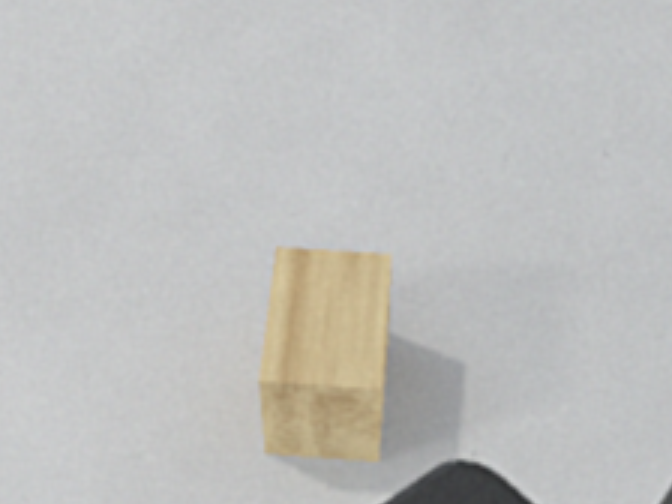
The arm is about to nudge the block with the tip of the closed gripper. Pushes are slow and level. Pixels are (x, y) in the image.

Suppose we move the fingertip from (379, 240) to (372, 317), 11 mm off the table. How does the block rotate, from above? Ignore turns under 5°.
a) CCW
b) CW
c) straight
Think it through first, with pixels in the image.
In the image, it goes mostly down.
The center of mass is at (327, 355). Projected to the push's height, it's at (327, 367).
The push's line passes right of the center of mass.
Pushing down, right of the center of mass, turns it clockwise.
Answer: b
